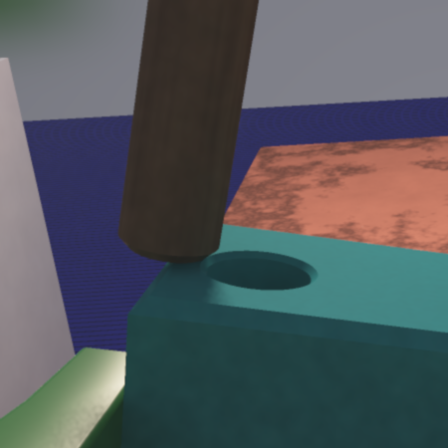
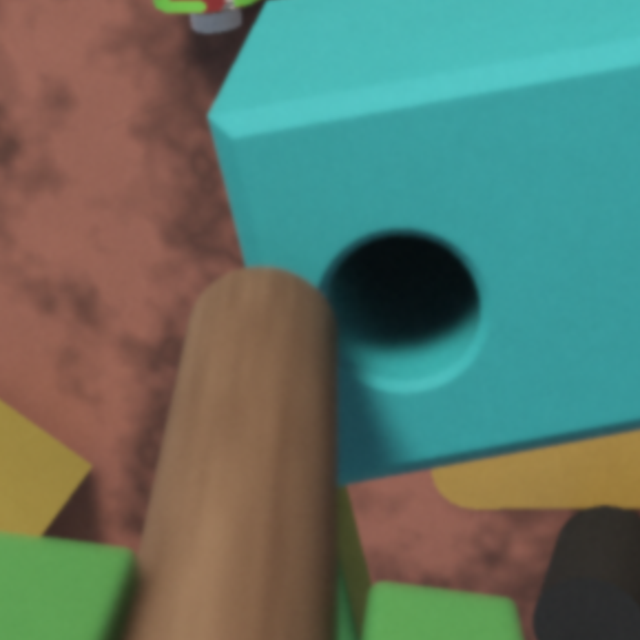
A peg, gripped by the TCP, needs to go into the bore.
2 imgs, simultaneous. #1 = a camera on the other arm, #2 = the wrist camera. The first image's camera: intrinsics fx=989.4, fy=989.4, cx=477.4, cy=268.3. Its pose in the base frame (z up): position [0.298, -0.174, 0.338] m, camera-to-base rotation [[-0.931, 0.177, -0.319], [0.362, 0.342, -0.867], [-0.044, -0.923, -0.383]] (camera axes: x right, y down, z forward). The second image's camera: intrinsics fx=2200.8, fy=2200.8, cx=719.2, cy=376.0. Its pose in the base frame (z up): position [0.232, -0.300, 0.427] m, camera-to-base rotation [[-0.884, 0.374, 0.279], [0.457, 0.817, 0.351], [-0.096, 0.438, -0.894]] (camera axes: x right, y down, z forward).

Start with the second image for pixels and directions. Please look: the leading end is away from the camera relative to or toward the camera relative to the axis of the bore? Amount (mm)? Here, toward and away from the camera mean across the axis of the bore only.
Away, 3.1 mm

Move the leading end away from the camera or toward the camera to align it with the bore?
Toward
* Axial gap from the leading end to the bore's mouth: 0.6 mm
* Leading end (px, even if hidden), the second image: [263, 332]
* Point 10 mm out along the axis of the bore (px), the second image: [396, 365]

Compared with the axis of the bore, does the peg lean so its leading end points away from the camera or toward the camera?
Away

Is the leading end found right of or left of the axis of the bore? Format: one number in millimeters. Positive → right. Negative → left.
-8.2
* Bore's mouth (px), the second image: [403, 311]
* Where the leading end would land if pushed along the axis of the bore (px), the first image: [167, 255]
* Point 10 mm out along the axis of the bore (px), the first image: [269, 167]
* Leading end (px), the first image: [167, 249]
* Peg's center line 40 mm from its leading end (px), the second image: [235, 594]
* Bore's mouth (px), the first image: [259, 269]
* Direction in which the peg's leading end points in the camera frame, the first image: [-0.22, 0.93, 0.28]
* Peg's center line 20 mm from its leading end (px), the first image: [198, 39]
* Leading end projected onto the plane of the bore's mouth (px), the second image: [264, 329]
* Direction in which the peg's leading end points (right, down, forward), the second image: [-0.16, -0.32, 0.93]

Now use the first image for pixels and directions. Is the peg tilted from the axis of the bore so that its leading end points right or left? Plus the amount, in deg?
Left, 4°

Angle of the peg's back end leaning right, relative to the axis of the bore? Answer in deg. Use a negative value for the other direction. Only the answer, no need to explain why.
+4
